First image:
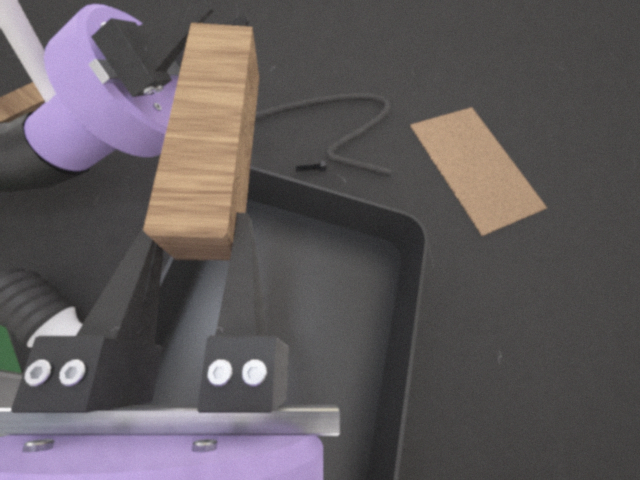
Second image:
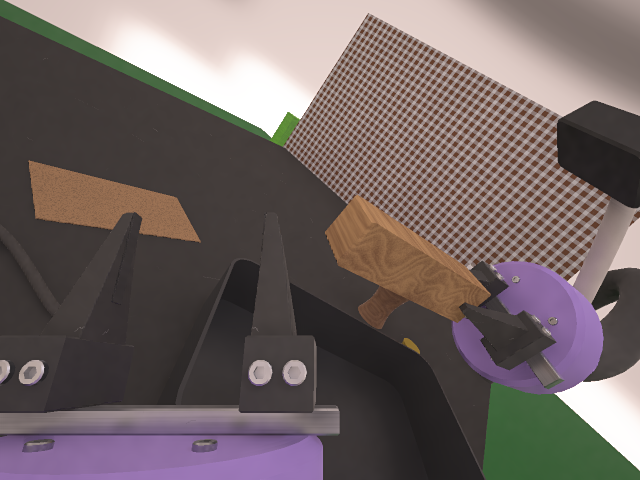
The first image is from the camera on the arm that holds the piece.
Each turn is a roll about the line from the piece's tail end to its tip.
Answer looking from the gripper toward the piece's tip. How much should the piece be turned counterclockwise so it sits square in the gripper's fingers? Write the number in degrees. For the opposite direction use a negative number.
4

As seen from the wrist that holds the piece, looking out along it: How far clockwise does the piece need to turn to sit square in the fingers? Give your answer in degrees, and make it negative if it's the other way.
-4

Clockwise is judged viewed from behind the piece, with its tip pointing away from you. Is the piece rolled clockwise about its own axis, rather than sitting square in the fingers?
yes

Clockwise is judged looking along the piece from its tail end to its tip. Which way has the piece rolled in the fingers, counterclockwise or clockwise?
clockwise

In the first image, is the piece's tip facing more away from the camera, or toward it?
away
